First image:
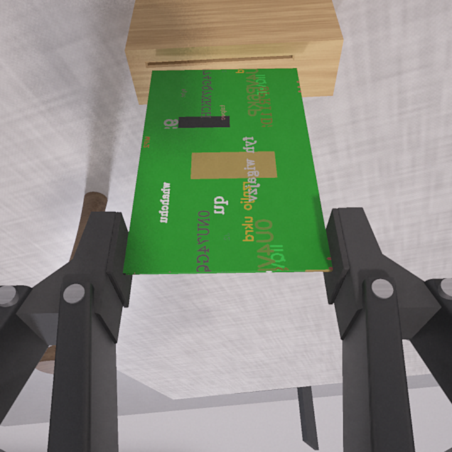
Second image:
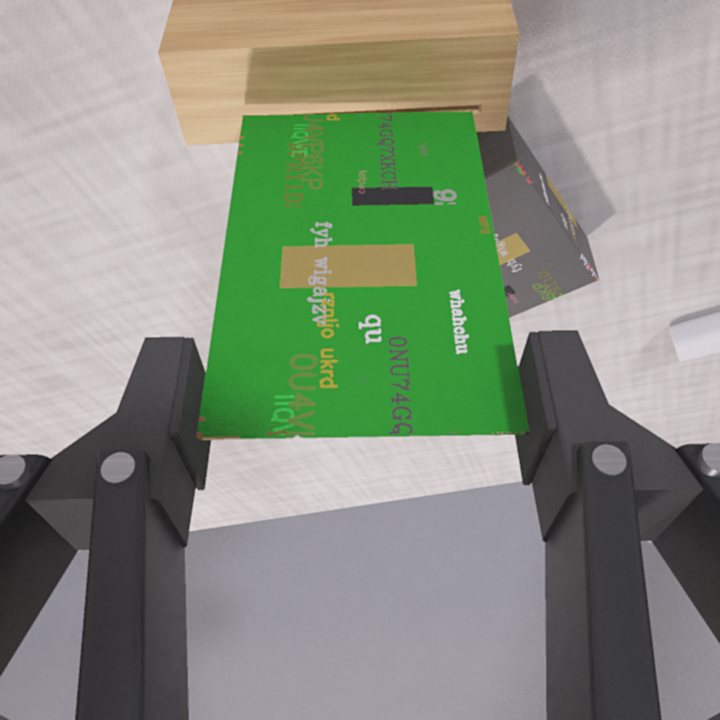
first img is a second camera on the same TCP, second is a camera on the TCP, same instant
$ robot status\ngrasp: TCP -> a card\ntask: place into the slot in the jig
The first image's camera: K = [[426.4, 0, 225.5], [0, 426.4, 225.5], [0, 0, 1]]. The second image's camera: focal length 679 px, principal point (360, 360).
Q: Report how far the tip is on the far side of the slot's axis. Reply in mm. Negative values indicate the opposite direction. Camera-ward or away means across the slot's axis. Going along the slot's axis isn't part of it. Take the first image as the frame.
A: 1.9

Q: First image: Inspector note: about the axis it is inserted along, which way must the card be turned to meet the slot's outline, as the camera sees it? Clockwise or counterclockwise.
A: counterclockwise

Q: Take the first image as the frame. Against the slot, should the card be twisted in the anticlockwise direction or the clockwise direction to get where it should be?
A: anticlockwise

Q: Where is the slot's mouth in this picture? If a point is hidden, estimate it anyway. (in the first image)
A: (219, 61)

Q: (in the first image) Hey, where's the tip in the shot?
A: (224, 69)

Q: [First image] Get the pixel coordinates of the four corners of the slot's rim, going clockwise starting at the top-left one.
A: (149, 63), (290, 56), (289, 59), (150, 66)

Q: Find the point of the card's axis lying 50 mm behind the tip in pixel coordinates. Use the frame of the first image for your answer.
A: (226, 169)

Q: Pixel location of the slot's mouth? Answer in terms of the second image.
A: (364, 114)

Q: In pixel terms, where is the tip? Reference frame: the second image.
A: (357, 114)

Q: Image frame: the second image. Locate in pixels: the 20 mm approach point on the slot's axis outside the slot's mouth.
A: (366, 169)

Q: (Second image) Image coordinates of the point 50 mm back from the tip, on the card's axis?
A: (360, 272)

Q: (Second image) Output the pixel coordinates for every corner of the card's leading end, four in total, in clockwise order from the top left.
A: (248, 114), (466, 110), (466, 114), (249, 117)

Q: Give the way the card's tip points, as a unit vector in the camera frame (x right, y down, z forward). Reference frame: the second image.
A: [-0.01, -0.82, 0.58]

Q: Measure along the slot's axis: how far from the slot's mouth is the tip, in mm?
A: 2.5 mm

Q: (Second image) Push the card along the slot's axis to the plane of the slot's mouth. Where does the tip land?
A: (357, 107)

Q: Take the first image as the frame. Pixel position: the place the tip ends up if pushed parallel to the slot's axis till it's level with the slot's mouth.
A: (224, 65)

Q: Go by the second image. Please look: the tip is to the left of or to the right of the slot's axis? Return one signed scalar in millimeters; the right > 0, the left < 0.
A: -1.7

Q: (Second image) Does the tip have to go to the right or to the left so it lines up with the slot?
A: right
